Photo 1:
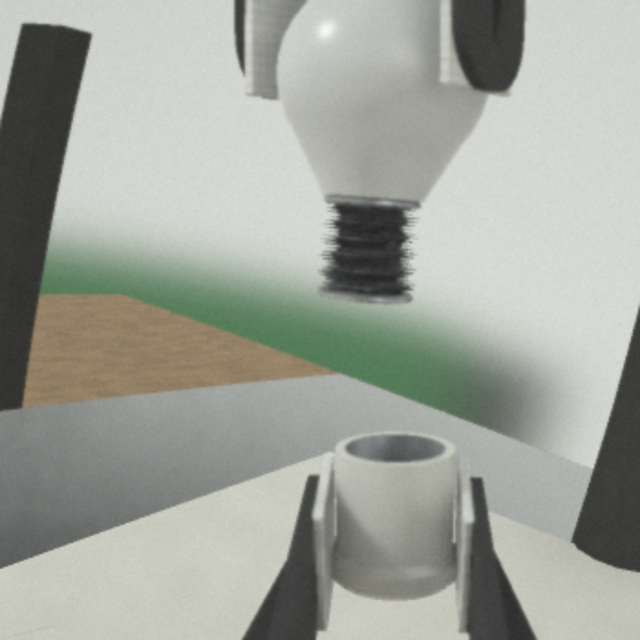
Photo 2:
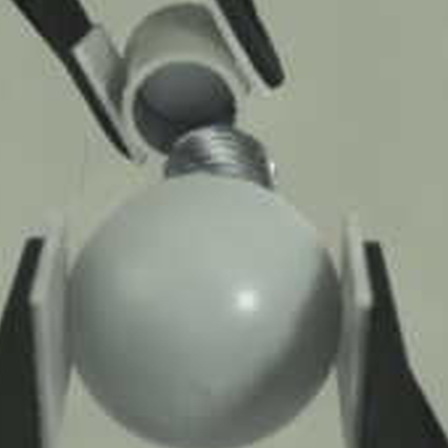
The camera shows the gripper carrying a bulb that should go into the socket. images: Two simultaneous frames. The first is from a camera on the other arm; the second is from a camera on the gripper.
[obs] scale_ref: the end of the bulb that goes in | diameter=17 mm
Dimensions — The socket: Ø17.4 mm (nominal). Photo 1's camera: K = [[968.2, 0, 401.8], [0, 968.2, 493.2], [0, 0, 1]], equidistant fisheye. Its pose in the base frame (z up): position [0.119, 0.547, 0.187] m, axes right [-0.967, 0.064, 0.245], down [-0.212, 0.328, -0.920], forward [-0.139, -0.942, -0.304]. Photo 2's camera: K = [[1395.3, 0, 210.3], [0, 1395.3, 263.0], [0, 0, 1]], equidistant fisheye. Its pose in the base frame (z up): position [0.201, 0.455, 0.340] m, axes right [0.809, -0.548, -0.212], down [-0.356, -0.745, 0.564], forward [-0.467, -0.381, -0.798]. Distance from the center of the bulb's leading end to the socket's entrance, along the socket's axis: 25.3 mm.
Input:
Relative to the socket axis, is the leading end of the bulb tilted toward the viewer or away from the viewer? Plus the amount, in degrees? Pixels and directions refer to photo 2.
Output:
toward, 4°
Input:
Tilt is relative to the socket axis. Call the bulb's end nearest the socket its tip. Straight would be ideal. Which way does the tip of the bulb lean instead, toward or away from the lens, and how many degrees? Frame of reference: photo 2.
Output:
Toward the lens, 4°
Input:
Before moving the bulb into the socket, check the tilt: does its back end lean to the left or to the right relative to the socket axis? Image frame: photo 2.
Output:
left
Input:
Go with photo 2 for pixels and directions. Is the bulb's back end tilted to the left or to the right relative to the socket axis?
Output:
left
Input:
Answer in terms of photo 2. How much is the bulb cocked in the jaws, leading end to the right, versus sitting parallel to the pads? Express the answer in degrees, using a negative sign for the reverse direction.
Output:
3
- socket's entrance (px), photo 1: [395, 447]
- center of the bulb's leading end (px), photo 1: [364, 298]
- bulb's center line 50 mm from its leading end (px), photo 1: [389, 5]
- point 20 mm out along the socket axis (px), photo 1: [396, 332]
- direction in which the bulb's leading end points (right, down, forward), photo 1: [-0.09, 0.95, 0.29]
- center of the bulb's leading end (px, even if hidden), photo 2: [220, 172]
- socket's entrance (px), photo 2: [184, 110]
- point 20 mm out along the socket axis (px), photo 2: [180, 158]
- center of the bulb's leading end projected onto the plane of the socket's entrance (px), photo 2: [221, 110]
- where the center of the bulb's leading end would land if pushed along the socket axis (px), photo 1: [364, 442]
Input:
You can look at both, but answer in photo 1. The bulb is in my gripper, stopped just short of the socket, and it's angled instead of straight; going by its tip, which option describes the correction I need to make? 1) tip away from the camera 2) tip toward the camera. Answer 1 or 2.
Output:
1
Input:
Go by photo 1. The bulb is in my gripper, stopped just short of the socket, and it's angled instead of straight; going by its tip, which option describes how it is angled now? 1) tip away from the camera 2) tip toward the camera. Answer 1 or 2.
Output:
2
